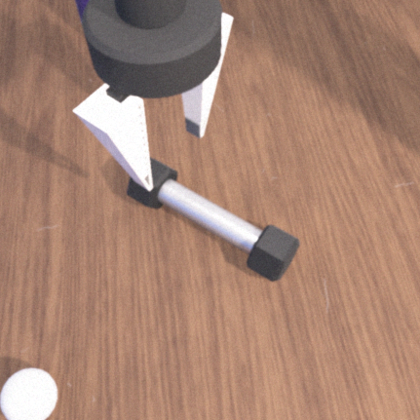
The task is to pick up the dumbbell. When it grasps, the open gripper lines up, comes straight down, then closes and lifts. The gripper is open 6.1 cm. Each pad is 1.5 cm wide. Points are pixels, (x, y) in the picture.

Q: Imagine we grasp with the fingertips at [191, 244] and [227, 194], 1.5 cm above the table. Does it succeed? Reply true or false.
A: true
